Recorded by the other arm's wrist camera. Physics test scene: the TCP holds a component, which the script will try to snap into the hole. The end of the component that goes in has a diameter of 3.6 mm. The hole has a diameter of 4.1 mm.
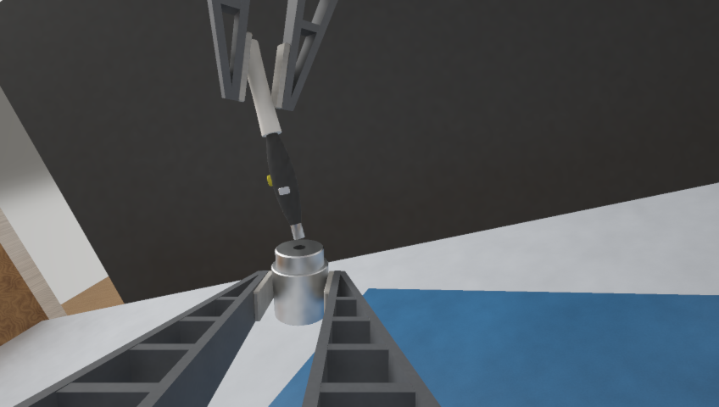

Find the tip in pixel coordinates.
(299, 238)

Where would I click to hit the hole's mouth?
(299, 247)

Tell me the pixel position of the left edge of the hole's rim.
(293, 247)

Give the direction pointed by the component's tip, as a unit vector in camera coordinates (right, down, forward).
[0.25, 0.97, 0.06]

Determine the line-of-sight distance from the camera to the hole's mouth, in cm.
12.5 cm

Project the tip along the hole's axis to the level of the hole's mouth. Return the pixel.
(300, 248)

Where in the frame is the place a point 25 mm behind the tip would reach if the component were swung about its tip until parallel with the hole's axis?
(296, 163)

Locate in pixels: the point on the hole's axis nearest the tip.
(299, 237)

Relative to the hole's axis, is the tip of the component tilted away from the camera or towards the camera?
Towards

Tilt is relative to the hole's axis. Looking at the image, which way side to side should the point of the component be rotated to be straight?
Left
